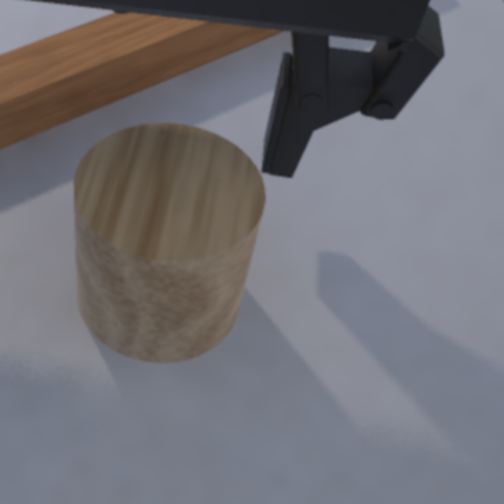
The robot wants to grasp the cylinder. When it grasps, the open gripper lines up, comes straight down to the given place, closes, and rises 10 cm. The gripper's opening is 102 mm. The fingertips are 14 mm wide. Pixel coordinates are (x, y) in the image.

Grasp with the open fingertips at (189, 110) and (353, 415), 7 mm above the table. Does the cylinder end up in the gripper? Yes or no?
No
